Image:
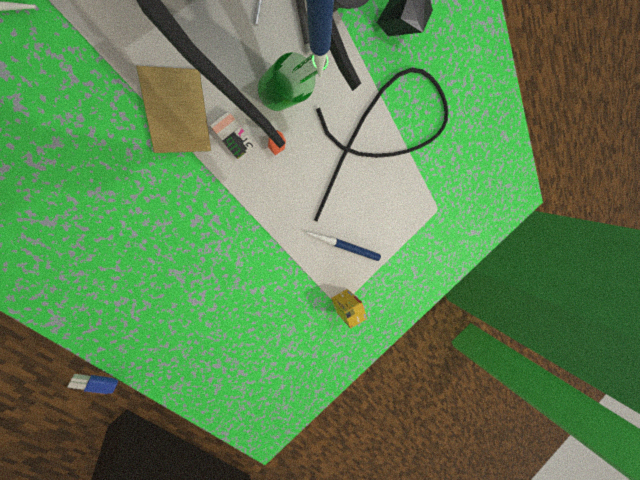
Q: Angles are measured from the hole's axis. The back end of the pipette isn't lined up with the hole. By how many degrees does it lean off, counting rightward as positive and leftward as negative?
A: -23°

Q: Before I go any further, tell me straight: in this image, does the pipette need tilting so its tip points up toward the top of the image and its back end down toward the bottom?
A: Yes

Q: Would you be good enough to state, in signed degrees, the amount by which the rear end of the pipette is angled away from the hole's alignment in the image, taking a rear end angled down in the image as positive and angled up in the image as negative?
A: -7°

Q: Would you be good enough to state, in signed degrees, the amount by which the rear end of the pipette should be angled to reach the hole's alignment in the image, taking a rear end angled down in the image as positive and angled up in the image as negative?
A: +7°

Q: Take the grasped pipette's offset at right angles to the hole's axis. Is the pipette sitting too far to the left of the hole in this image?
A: Yes

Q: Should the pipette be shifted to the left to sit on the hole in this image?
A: No

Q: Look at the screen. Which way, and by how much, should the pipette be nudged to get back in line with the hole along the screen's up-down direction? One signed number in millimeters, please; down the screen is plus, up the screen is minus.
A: -11 mm

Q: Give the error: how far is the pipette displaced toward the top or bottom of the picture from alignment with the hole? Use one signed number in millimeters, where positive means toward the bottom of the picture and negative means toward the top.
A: +11 mm

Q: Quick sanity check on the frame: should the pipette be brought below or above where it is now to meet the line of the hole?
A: Above
